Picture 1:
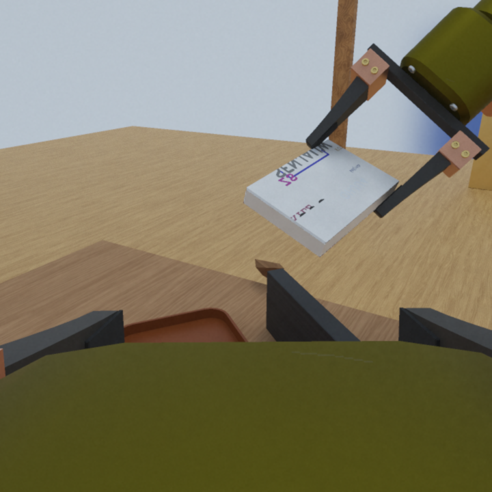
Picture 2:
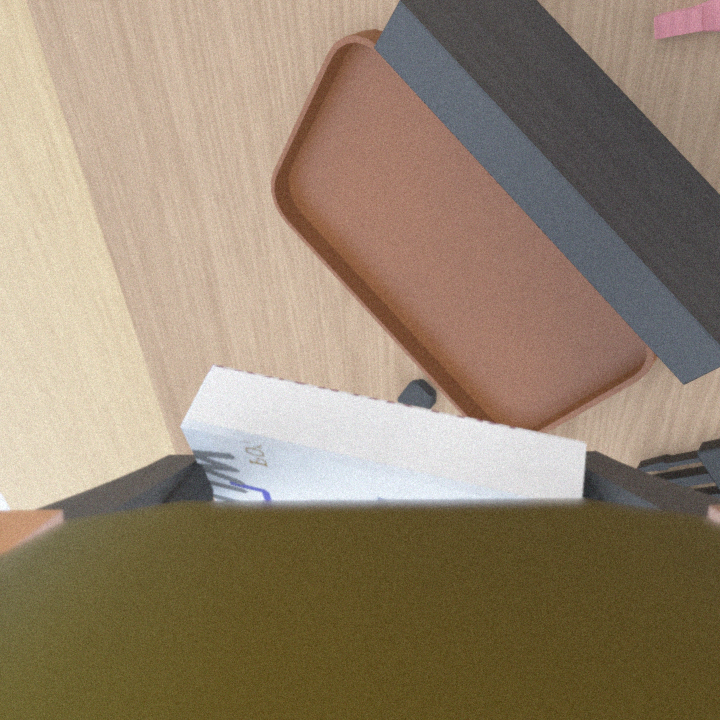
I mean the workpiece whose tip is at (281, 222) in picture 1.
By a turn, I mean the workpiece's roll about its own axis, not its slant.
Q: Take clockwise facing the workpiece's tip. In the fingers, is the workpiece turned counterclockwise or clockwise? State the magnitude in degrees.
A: Counterclockwise, 15.3 deg

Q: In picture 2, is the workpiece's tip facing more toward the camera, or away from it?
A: Away

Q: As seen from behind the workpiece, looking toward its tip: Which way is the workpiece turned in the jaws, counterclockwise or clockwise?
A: Clockwise

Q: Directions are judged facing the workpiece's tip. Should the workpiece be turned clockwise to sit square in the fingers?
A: Yes

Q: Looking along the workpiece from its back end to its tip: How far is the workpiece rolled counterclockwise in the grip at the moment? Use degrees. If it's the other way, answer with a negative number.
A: -15.3
